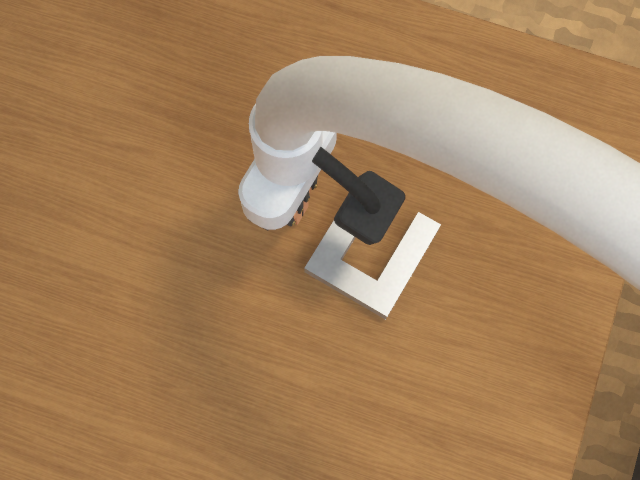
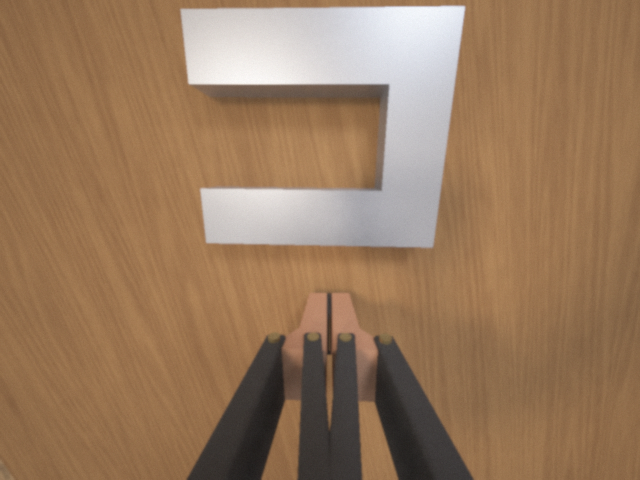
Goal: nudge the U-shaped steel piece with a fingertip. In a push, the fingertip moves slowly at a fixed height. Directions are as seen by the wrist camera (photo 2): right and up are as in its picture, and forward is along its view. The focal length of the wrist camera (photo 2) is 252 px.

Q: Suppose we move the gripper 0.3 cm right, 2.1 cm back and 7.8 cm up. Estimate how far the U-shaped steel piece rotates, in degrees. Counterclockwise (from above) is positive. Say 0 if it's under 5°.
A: 0

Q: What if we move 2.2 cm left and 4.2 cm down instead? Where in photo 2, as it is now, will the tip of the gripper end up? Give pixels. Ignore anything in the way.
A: [288, 387]

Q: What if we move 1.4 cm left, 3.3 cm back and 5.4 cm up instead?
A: [299, 208]
